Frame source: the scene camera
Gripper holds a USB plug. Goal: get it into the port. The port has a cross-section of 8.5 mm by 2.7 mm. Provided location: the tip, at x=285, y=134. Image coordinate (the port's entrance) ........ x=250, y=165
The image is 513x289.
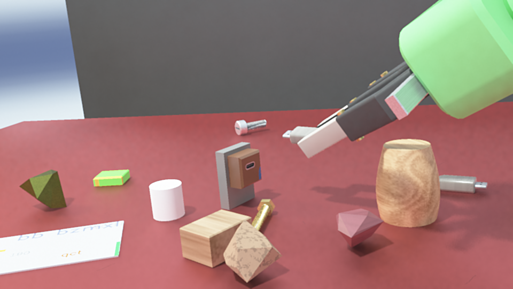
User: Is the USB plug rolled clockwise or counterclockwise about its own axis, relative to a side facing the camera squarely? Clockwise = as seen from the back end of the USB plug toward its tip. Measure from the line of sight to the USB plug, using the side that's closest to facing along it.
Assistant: counterclockwise
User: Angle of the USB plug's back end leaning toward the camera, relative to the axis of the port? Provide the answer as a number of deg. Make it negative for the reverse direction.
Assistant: -2
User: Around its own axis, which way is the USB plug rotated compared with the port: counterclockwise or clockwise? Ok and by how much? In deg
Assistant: Can't tell exactly from this view: somewhere between 11 deg clockwise and 19 deg counterclockwise. I'd look again from closer, or from another side.
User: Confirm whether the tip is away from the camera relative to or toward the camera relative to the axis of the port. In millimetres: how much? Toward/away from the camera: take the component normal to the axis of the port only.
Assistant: away, 21.0 mm
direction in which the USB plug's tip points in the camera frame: [-0.81, -0.08, 0.59]
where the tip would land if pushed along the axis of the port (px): x=273, y=133
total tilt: 2 deg
